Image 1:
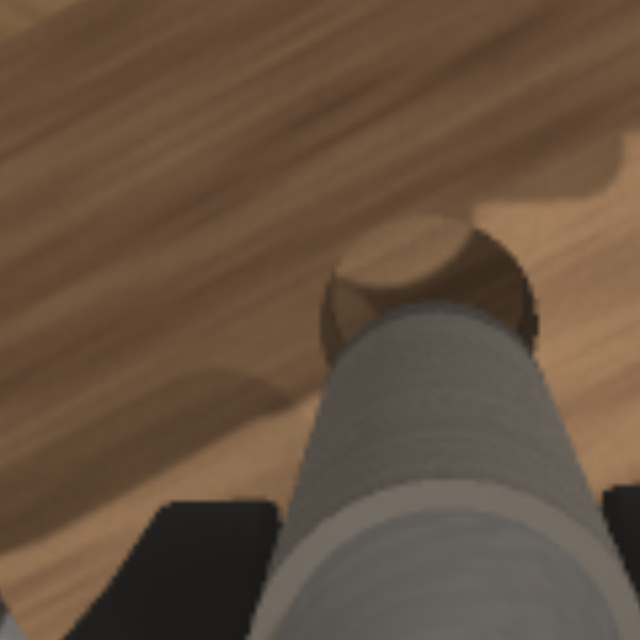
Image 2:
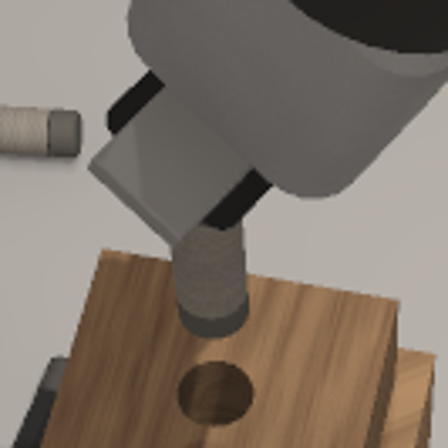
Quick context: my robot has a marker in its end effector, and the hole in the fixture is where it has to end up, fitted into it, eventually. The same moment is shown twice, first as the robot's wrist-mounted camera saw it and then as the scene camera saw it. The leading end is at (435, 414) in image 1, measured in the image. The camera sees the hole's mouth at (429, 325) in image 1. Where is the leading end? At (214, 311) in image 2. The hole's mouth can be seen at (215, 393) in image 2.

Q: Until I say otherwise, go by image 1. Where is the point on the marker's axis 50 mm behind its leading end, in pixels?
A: (442, 543)
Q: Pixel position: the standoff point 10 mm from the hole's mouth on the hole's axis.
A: (429, 337)
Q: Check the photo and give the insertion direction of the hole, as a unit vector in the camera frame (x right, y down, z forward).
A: [-0.04, -0.18, 0.98]
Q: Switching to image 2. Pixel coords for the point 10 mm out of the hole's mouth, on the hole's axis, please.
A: (212, 373)
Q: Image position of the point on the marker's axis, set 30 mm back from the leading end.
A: (206, 238)
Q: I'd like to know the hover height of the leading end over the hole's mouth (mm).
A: 40.2 mm
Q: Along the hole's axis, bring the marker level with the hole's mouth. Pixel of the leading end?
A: (223, 398)
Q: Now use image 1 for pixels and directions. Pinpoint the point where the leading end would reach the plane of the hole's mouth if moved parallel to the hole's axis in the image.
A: (433, 353)
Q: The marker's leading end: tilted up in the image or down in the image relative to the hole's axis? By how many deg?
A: 0.0°
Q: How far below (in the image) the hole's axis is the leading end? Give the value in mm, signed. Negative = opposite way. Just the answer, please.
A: 2.5
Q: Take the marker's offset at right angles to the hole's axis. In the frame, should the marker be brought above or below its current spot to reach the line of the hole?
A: Above
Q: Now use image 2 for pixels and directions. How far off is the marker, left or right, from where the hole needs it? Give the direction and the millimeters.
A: 2.0 mm right
